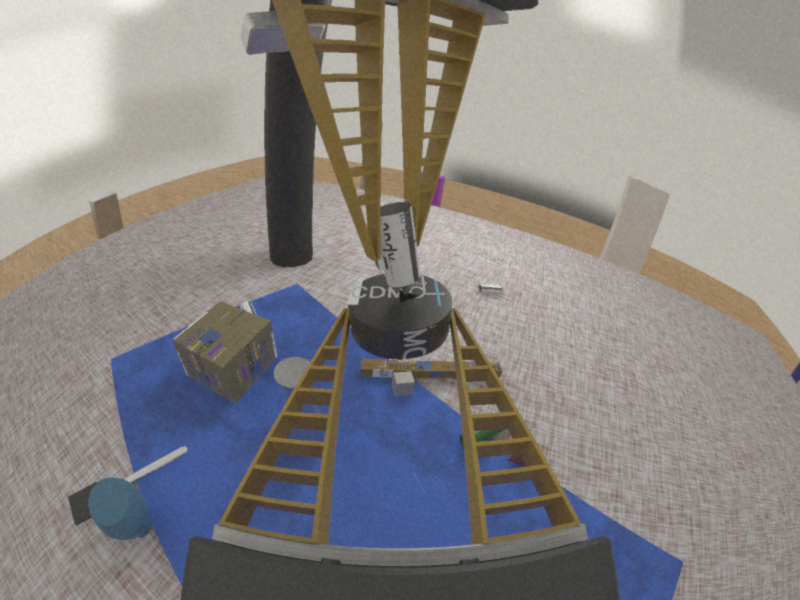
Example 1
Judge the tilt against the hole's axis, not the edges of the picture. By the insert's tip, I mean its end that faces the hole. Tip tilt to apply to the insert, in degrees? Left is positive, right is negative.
+7.8°

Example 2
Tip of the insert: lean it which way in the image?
Left

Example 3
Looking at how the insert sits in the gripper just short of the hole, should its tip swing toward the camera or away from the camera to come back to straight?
Its tip should swing 7.0° toward the camera.

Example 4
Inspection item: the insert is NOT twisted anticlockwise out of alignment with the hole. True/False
False

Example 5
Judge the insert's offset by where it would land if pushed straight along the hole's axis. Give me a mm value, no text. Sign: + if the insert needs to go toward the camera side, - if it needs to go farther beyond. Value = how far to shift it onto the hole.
2.4

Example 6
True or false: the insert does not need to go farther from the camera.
True
